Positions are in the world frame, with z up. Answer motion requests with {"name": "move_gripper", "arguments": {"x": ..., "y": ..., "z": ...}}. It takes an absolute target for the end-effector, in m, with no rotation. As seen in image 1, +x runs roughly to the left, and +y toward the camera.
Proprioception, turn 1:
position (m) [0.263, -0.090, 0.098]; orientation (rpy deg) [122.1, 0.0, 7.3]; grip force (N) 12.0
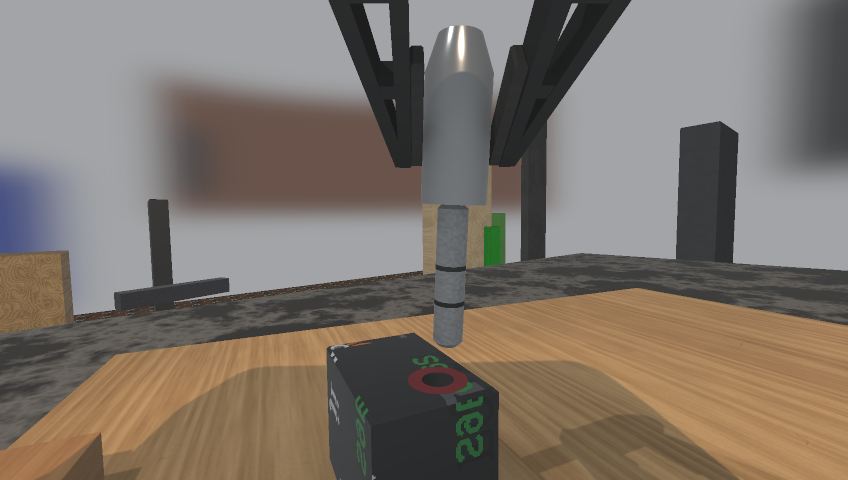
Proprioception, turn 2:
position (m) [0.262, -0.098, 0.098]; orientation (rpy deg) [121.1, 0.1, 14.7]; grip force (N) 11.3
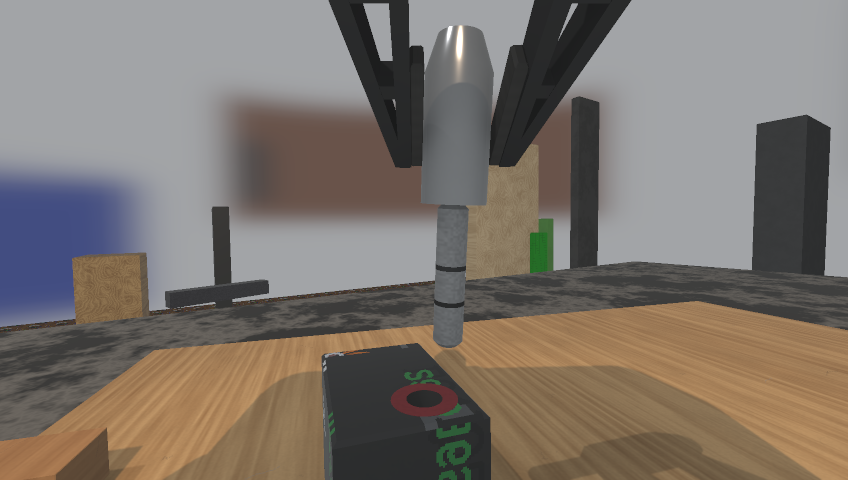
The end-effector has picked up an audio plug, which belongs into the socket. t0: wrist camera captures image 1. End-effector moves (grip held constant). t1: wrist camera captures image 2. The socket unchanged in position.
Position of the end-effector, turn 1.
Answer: [0.263, -0.090, 0.098]

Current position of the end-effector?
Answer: [0.262, -0.098, 0.098]
